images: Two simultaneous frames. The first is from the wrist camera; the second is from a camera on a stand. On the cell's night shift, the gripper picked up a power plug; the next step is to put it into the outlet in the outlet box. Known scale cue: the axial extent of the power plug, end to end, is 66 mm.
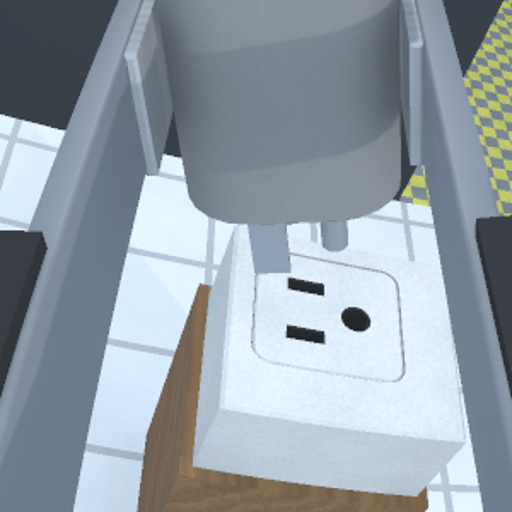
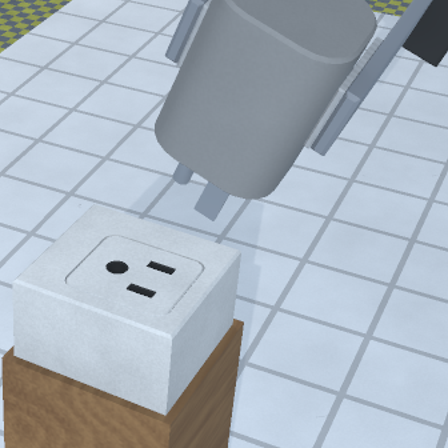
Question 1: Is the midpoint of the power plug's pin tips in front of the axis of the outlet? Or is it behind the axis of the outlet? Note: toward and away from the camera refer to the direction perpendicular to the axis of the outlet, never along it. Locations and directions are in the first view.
In front
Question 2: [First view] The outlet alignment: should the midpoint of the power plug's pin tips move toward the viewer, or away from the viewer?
Away
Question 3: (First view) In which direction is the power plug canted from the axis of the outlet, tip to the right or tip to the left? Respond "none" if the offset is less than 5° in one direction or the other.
Right
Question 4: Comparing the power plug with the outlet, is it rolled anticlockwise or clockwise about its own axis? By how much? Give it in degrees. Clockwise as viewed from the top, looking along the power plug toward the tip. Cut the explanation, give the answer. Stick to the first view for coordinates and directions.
0°
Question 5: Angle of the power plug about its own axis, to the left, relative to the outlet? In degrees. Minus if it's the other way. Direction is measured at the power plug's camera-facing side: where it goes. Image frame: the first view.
0
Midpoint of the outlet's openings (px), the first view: (329, 314)
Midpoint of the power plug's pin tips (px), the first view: (302, 246)
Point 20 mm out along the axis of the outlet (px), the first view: (360, 257)
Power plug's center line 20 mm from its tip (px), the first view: (294, 159)
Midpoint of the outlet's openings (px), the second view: (135, 273)
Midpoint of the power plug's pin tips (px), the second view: (198, 191)
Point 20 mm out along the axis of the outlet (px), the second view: (138, 214)
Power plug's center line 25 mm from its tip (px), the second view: (232, 127)
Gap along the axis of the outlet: 28.2 mm
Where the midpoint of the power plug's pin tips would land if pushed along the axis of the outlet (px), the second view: (190, 275)
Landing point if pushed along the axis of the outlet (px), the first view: (263, 330)
